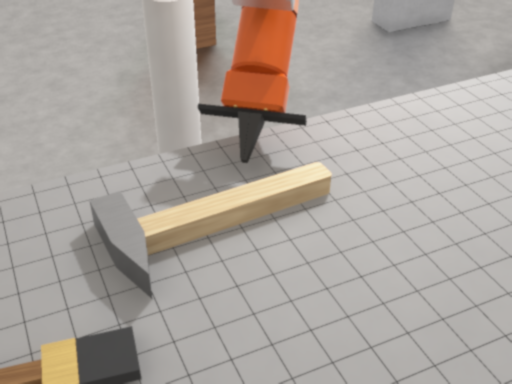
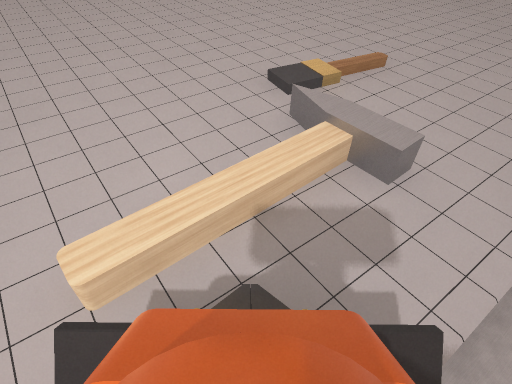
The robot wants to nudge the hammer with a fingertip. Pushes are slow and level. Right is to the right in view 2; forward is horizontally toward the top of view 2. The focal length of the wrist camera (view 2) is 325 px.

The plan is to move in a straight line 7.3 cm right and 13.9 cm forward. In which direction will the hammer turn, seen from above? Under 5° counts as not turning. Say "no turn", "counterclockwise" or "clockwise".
clockwise

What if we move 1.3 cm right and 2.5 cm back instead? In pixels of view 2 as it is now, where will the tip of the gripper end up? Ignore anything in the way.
[278, 347]

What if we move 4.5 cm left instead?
[159, 293]

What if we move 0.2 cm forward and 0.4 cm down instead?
[250, 295]
